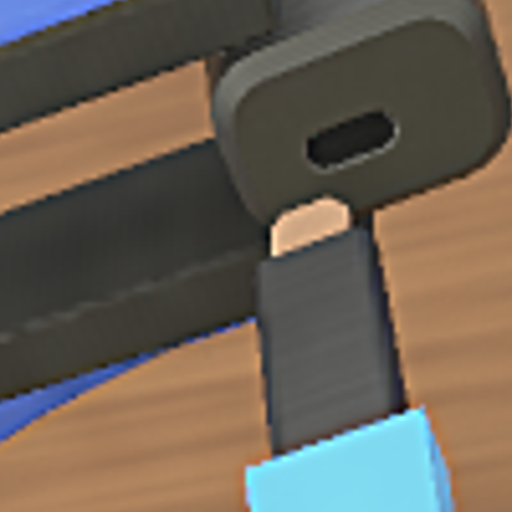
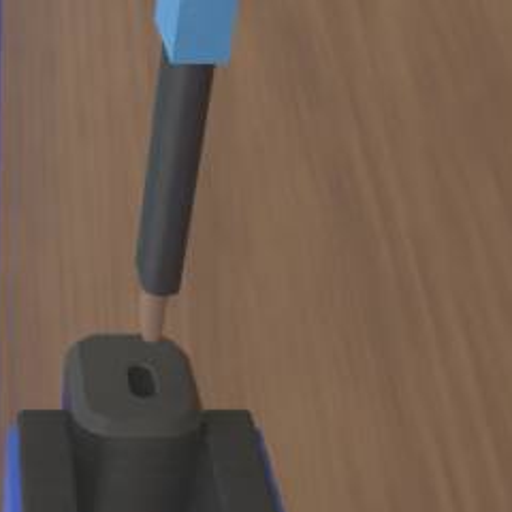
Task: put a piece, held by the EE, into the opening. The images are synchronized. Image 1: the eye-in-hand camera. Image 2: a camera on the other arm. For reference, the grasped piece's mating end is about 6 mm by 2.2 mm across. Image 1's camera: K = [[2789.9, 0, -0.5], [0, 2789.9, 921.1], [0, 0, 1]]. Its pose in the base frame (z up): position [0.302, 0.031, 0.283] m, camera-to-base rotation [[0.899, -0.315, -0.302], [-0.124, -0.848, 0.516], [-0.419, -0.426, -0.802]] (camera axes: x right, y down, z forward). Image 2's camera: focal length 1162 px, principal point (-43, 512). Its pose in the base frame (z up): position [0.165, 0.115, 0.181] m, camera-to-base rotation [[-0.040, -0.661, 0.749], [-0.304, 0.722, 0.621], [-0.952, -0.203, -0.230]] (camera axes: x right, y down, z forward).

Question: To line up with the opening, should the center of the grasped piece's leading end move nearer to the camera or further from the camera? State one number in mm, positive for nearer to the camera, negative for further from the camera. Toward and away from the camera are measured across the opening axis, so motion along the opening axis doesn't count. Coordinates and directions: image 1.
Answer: 0.1
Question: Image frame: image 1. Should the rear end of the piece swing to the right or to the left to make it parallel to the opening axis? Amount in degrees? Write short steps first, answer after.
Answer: Tip at (308, 215)
30 mm back along its center line: (342, 447)
If it were straight, that would be at (341, 444)
The difference has a component of 0.3 px to the right
At about 15.65 px/mm, that's 0.3 / 15.65 = 0.0 mm
Its rear end leans asin(0.0 / 30) = 0° that way
Final answer: 0 degrees
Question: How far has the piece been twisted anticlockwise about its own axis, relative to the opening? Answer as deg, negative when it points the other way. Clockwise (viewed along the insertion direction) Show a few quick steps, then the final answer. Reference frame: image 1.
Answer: Across its tip, its midline runs from (279, 226) to (337, 204)
Matched to the opening, that would run from (279, 226) to (337, 204)
So it's rolled about 0°
Final answer: 0
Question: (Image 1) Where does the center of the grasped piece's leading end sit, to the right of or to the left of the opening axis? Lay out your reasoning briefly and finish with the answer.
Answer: Tip at (308, 215), opening at (350, 141)
Gap along the axis ≈ 9.4 mm
Pushed straight in, it lands at (299, 153)
Its miss has a component of 52.7 px to the left
Scale that way ≈ 13.54 px/mm
Offset = 52.7 / 13.54 = 3.9 mm
Final answer: Left
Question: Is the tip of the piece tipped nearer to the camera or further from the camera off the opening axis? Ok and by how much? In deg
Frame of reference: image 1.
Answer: 1 degree nearer
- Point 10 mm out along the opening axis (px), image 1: (362, 207)
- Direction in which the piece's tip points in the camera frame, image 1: [0.01, -0.68, 0.73]
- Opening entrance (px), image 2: (141, 380)
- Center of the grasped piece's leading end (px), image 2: (149, 331)
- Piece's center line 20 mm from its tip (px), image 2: (172, 165)
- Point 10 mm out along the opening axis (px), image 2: (150, 309)
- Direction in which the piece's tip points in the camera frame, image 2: [-0.01, 0.75, 0.66]
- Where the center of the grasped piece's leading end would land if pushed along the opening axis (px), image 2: (140, 398)
